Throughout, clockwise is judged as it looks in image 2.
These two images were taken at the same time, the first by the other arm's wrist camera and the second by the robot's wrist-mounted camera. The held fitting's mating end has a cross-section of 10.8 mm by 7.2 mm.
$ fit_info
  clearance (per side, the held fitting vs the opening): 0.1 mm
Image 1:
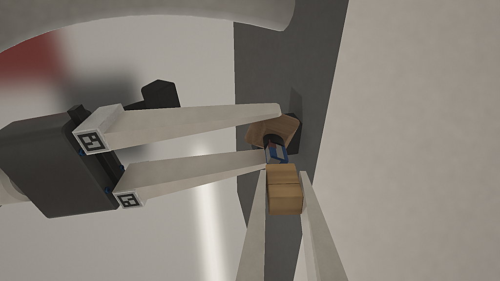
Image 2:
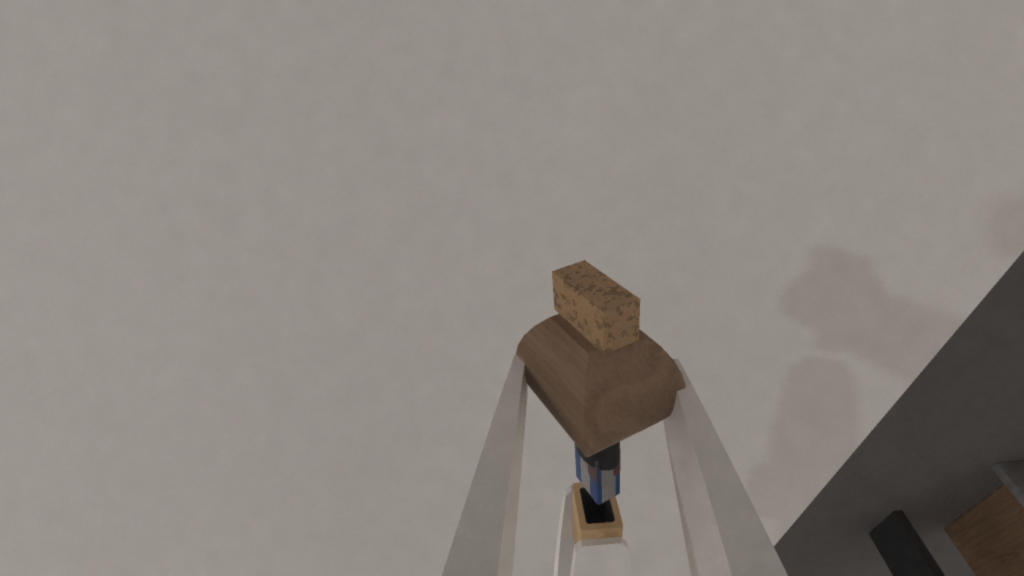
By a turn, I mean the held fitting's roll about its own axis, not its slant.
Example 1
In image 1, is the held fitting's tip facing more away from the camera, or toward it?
toward

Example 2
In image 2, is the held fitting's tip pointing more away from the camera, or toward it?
away

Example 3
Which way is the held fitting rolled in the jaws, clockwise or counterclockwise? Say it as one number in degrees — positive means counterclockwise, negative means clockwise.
32
